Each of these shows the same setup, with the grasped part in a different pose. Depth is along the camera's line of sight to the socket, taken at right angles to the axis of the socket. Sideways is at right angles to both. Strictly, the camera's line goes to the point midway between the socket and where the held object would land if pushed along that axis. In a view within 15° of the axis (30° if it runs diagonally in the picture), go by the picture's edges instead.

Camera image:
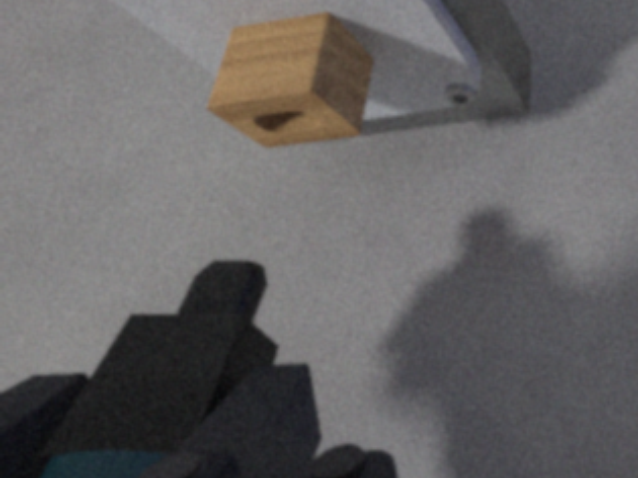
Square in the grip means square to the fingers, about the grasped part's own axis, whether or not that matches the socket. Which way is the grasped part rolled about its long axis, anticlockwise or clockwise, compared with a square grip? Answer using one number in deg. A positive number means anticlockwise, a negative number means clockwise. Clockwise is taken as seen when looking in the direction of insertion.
0
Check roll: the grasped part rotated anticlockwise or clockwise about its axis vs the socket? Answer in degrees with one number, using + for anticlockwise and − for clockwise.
-13
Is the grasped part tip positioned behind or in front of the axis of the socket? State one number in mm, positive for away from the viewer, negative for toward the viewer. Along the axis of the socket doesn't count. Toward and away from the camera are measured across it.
8.6
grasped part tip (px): (237, 266)

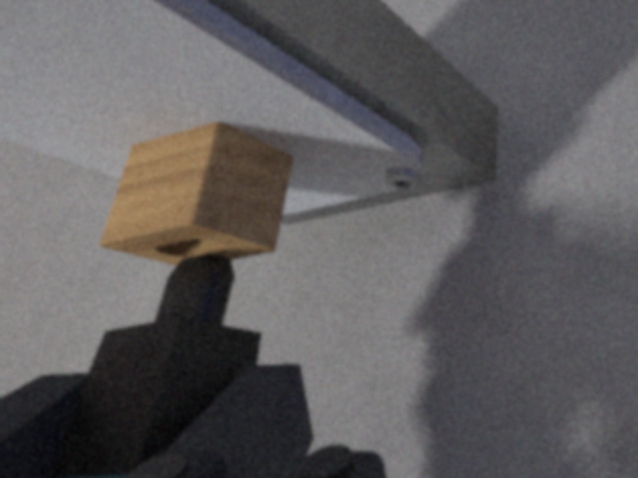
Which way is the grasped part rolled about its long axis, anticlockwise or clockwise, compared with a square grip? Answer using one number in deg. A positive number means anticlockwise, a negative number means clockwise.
24
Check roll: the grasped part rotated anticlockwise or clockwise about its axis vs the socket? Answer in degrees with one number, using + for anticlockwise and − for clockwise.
2
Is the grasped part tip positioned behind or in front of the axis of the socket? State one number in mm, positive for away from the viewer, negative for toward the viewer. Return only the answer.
1.8
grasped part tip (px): (206, 260)
